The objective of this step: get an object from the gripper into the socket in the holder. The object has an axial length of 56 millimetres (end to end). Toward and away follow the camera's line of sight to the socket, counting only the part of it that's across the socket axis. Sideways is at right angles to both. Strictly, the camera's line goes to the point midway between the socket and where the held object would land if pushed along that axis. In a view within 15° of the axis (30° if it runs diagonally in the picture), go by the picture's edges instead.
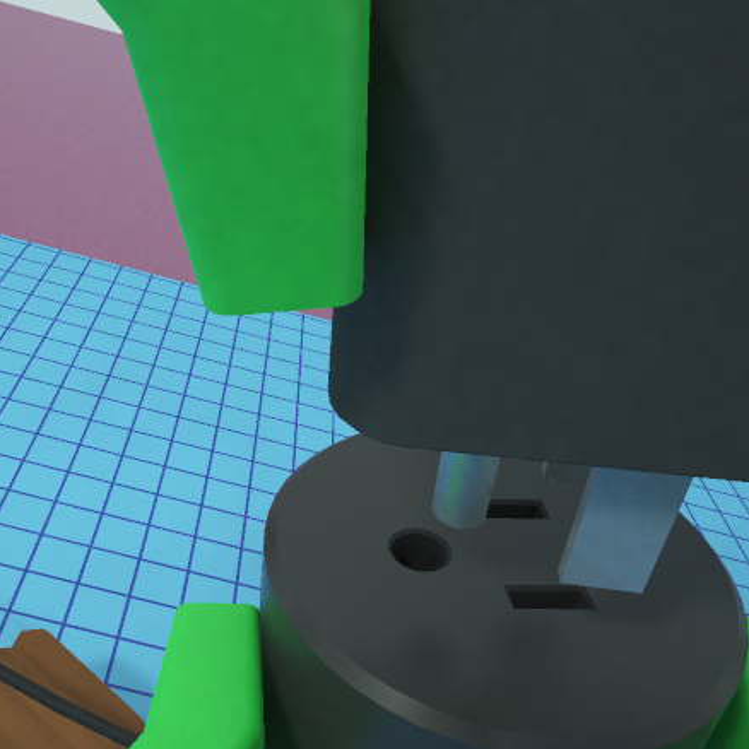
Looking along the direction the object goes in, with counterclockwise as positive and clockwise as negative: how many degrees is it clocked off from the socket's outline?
-11°

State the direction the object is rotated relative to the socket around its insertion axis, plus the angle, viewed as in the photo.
clockwise, 11°

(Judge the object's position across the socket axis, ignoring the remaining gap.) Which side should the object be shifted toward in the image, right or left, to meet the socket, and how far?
Left, 3.5 mm

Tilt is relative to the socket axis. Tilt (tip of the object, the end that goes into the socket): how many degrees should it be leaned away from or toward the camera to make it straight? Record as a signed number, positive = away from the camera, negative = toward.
-5°

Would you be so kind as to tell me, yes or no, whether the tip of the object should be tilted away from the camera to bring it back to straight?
No

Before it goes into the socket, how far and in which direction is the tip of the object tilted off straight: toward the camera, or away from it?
5° away from the camera

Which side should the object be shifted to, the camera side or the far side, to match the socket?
The far side, 4.8 mm.
